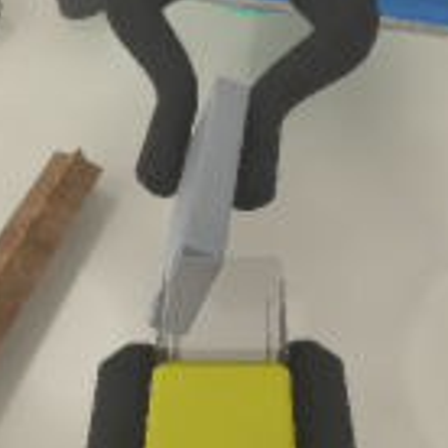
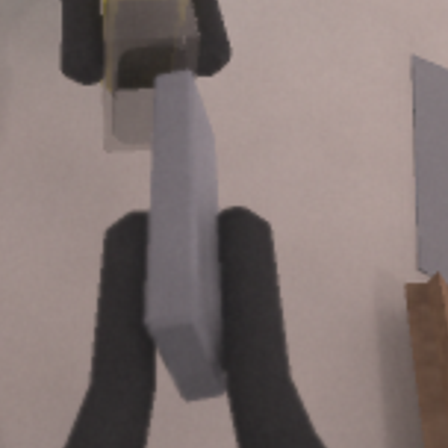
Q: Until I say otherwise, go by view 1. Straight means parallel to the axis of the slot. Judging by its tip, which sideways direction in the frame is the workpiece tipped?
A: Left

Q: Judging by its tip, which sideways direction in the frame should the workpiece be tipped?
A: Right

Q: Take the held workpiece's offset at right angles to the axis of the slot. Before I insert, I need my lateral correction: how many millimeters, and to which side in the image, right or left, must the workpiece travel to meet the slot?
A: 5.2 mm, right

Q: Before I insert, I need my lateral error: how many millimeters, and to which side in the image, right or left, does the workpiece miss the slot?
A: 5.2 mm, left

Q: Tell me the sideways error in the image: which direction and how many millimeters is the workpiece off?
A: Left, 5.2 mm
